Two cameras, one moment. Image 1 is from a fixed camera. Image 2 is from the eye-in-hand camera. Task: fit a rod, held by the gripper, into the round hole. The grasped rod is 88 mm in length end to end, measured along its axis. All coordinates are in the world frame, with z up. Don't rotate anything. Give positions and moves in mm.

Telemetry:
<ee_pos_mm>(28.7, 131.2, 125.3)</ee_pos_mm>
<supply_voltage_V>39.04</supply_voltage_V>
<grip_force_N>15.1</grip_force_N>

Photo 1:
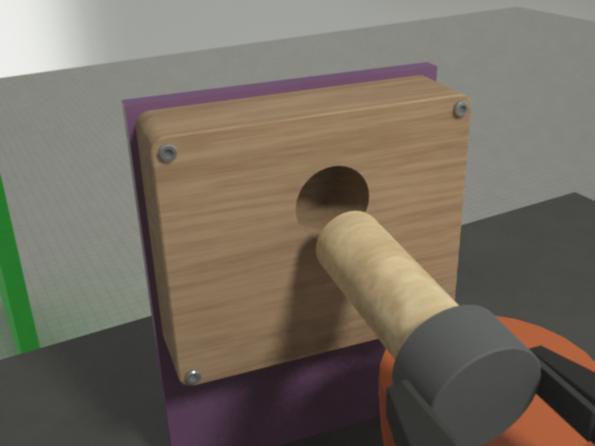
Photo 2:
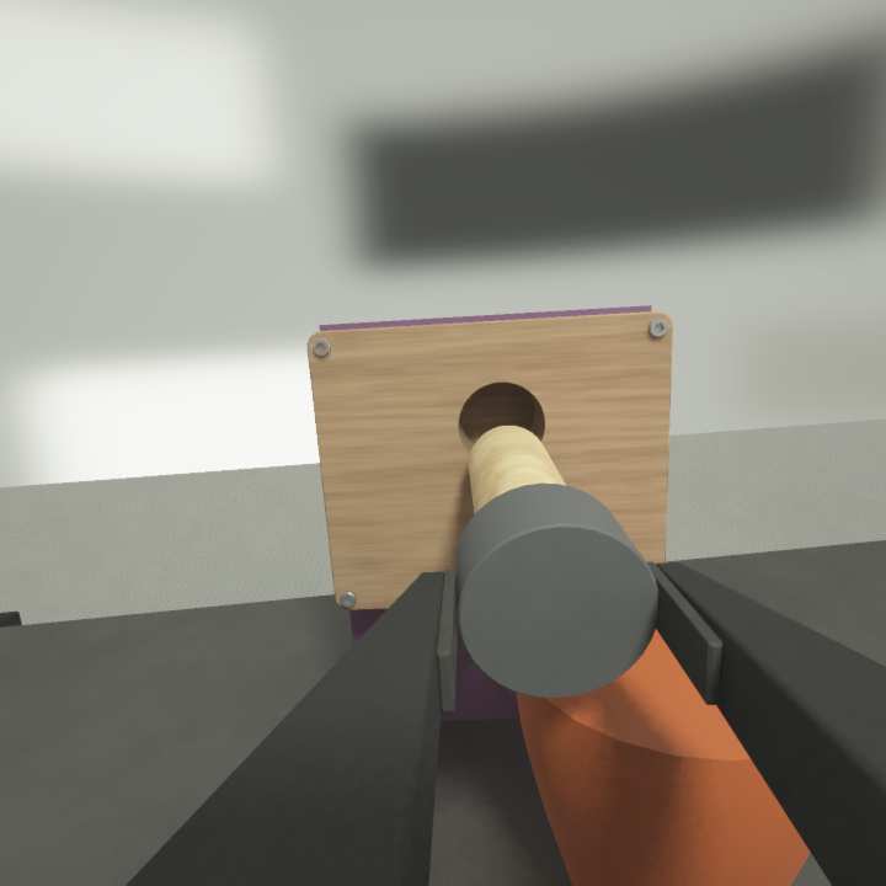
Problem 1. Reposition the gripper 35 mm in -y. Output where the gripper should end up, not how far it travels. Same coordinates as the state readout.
(28.7, 96.2, 125.3)
